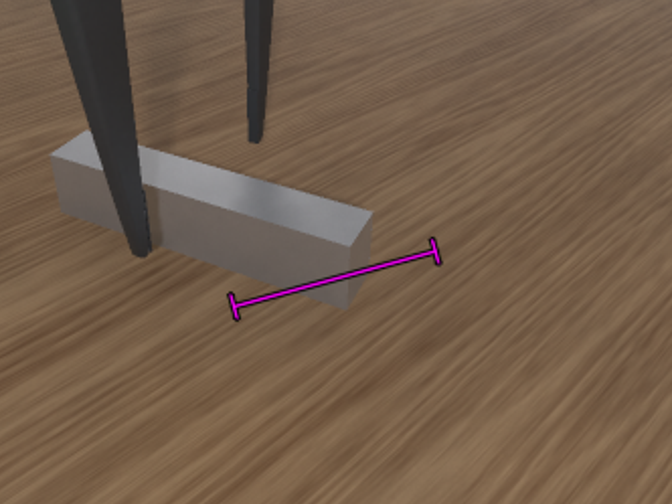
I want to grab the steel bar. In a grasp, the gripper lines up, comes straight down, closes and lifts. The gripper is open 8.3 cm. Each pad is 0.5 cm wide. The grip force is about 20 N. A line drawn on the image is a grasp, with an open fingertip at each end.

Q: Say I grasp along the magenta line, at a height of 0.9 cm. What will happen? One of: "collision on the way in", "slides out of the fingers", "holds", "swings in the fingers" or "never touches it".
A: slides out of the fingers
